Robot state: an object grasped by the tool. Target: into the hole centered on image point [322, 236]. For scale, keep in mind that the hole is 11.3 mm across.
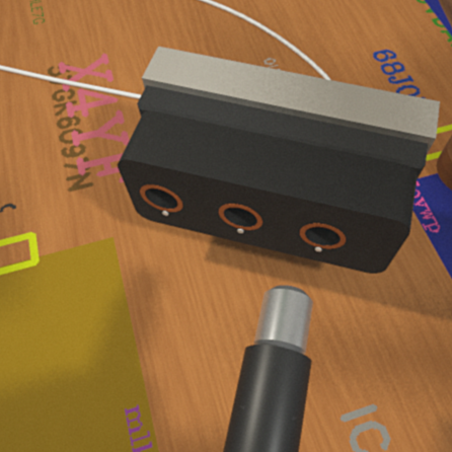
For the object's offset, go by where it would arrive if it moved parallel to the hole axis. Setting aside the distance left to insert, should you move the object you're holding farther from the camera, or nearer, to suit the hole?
Farther
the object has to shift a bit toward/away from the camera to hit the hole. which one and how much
away, 32.9 mm
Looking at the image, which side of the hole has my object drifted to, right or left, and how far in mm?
Left, 4.9 mm
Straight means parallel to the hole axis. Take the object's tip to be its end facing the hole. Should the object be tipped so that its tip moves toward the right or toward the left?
Its tip should move toward the right.
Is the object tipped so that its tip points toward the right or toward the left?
Its tip points toward the left.
